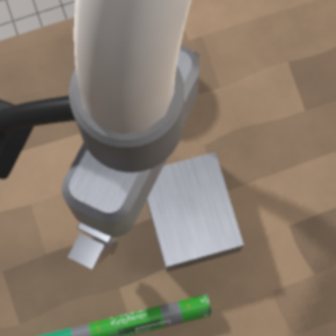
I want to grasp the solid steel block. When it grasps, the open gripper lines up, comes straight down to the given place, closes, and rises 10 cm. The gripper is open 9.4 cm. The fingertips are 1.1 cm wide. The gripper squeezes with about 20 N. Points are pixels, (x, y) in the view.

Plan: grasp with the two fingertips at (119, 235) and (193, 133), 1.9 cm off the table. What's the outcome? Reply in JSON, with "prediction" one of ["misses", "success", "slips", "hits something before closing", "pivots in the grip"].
{"prediction": "slips"}
